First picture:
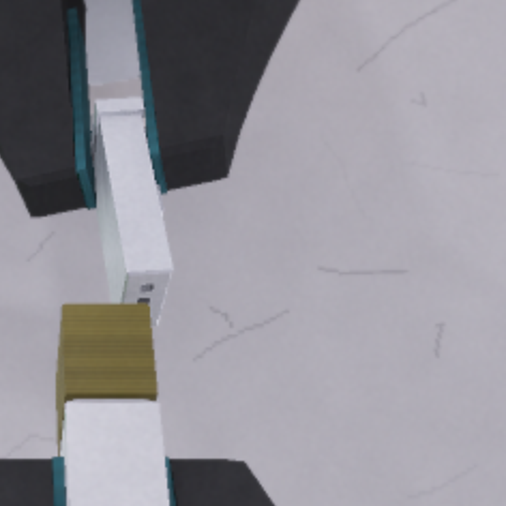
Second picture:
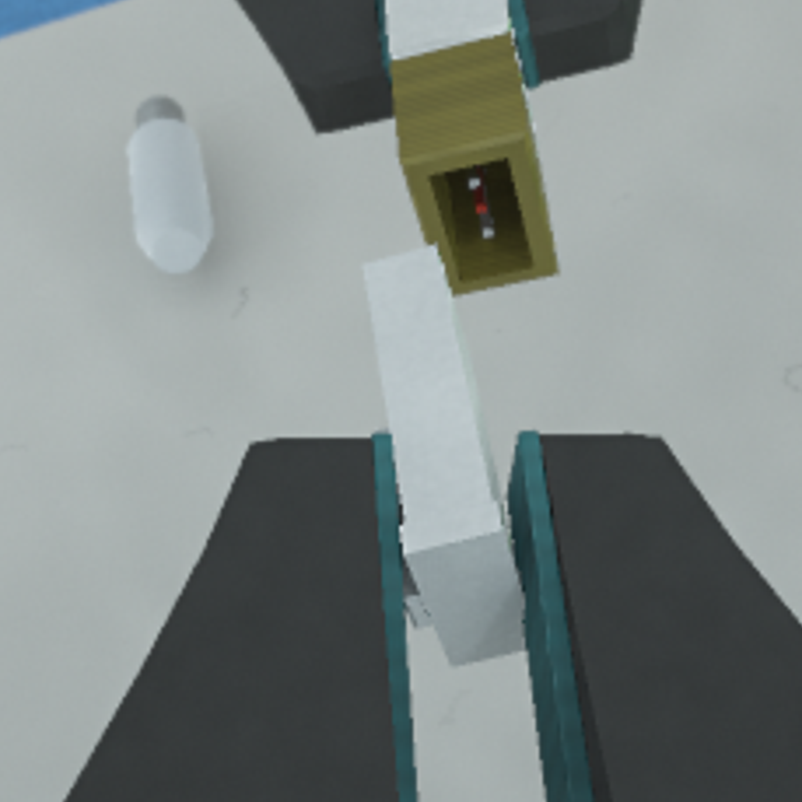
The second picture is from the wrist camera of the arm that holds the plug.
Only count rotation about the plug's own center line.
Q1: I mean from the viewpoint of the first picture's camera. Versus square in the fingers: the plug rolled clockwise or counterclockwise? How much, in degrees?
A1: 17 deg clockwise
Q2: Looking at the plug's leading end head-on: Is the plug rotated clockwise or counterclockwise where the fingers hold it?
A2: Clockwise
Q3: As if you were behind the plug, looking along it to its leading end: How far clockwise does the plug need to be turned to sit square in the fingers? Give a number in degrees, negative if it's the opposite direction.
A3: 17
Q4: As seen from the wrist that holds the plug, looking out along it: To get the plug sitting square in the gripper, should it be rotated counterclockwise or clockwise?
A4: Clockwise
